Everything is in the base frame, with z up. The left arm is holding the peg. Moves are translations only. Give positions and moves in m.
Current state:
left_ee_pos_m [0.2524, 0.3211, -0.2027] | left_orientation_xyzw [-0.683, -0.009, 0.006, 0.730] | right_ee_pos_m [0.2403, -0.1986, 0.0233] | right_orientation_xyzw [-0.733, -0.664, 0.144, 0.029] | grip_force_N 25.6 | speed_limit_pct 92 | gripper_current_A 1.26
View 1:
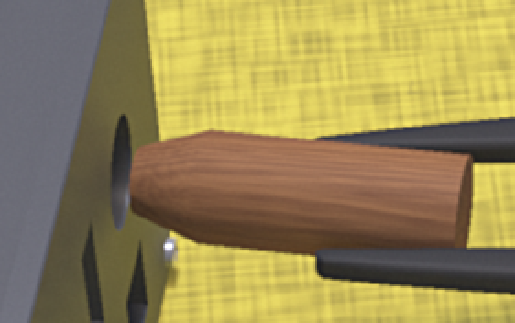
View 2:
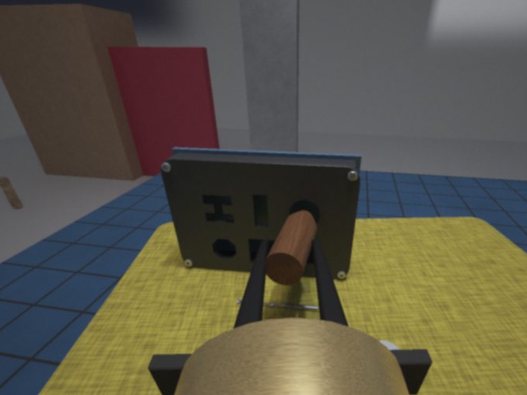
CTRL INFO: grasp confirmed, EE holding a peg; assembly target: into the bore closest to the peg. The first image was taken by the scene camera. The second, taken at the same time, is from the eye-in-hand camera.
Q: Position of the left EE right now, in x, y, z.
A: [0.2524, 0.3211, -0.2027]
